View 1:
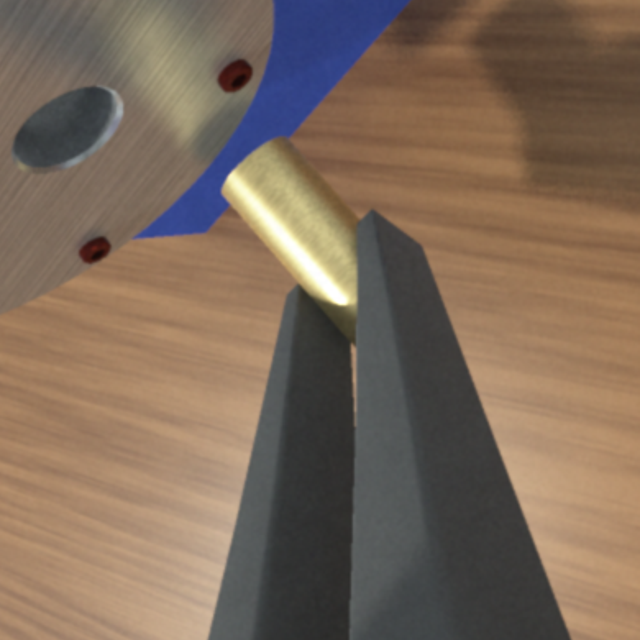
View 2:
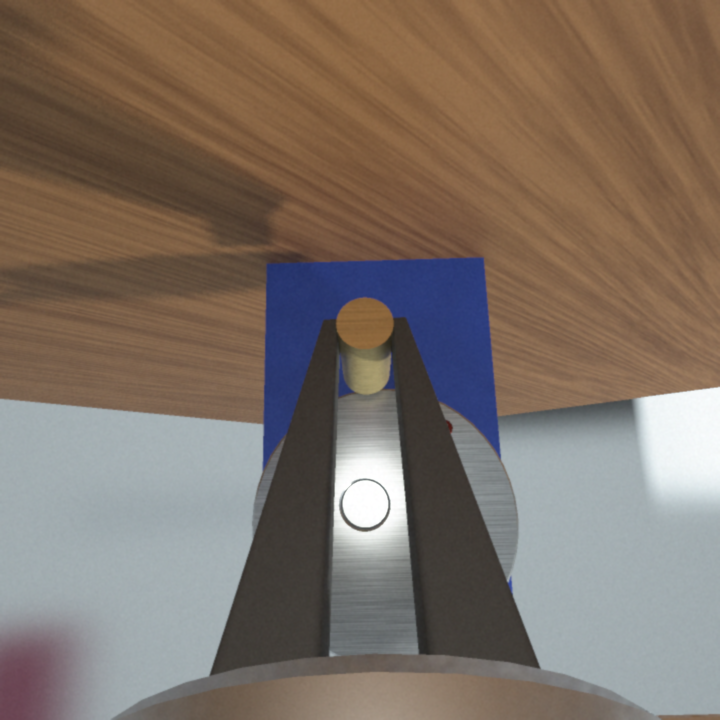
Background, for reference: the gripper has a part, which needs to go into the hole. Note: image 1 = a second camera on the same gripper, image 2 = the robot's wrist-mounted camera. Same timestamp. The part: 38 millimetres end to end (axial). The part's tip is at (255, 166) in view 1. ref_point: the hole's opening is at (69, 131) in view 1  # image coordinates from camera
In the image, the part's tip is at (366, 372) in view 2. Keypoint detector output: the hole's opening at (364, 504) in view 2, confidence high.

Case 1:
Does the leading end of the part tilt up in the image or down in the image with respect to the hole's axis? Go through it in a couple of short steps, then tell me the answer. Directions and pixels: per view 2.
Leading end at (366, 372)
30 mm back along its center line: (365, 335)
If it were straight, that would be at (365, 349)
The difference has a component of 14.0 px up in the image
At about 3.37 px/mm, that's 14.0 / 3.37 = 4.2 mm
Its back end leans asin(4.2 / 30) = 8° that way, so its leading end points down in the image
=> Down
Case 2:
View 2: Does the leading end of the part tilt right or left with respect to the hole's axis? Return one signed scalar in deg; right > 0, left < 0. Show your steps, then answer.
Leading end at (366, 372)
30 mm back along its center line: (365, 335)
If it were straight, that would be at (365, 349)
The difference has a component of 0.5 px left
At about 3.5 px/mm, that's 0.5 / 3.5 = 0.1 mm
Its back end leans asin(0.1 / 30) = 0° that way
=> 0
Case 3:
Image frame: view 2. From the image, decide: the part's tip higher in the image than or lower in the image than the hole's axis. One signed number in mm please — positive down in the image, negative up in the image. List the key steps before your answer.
Leading end at (366, 372), hole at (364, 504)
Gap along the axis ≈ 4.2 mm
Pushed straight in, it lands at (366, 375)
Its miss has a component of 129.1 px up in the image
Scale that way ≈ 2.99 px/mm
Offset = 129.1 / 2.99 = 43.2 mm
=> -43.2
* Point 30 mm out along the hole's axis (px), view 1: (189, 298)
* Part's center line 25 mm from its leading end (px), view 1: (345, 269)
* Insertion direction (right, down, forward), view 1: [-0.59, -0.78, 0.21]
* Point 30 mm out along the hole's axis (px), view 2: (363, 505)
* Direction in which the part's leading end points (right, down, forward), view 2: [0.02, 0.38, 0.93]
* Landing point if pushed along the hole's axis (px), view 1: (241, 149)
